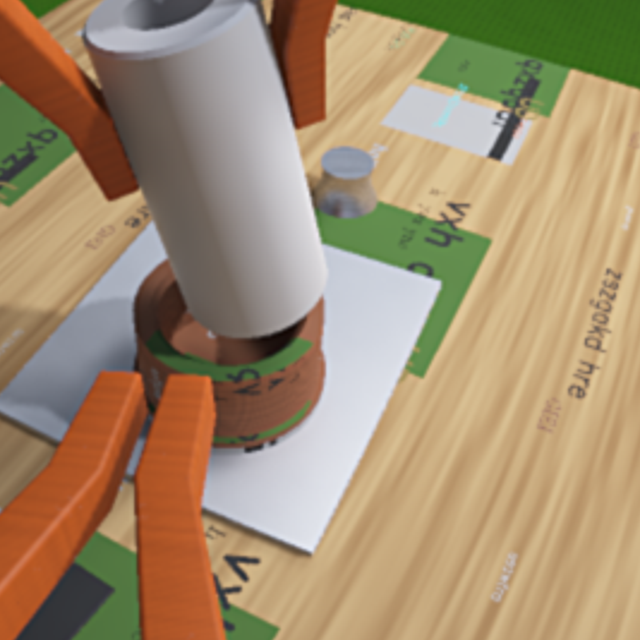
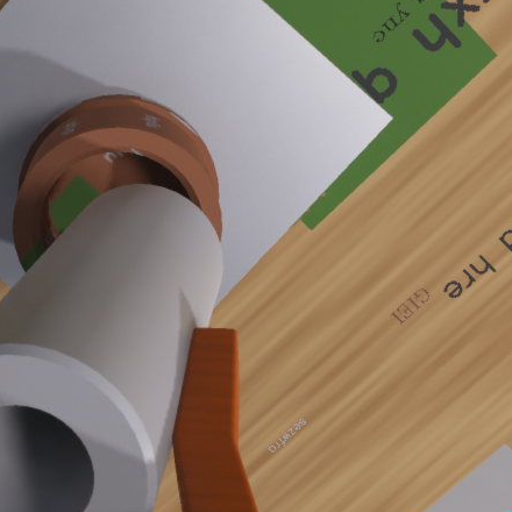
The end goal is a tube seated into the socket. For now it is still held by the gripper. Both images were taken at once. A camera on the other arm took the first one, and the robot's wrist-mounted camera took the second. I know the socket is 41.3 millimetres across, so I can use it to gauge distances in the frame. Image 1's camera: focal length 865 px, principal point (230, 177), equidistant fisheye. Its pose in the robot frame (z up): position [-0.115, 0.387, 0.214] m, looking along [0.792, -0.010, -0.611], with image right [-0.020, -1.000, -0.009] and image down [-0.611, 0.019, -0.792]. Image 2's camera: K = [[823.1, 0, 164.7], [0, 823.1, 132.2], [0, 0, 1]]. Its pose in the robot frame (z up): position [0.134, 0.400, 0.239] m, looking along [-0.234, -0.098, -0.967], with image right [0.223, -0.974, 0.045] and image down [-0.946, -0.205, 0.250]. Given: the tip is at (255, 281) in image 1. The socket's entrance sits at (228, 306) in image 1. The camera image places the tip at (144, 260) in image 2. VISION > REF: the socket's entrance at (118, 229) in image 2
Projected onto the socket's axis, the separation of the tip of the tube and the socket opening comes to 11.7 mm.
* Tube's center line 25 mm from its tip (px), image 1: (234, 215)
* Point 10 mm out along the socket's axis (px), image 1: (228, 281)
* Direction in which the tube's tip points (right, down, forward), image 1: [0.23, 0.76, 0.61]
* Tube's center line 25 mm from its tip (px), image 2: (121, 300)
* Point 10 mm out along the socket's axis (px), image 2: (117, 243)
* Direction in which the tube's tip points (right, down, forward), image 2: [0.18, -0.21, 0.96]
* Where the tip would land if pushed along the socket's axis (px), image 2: (143, 242)
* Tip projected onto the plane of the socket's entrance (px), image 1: (255, 311)
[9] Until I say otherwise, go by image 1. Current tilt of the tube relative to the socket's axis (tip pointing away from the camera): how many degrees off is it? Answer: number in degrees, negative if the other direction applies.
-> 1
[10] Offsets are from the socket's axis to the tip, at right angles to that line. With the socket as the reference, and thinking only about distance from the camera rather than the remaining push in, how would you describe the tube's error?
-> Closer to the camera than the target
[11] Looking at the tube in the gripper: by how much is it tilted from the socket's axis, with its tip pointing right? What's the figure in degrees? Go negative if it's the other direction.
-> 13
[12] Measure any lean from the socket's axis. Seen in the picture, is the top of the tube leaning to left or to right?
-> left
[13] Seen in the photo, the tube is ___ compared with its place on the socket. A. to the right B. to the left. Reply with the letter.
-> A
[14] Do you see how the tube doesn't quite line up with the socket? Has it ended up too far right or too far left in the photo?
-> It's ended up too far right.
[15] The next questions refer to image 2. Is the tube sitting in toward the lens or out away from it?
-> out
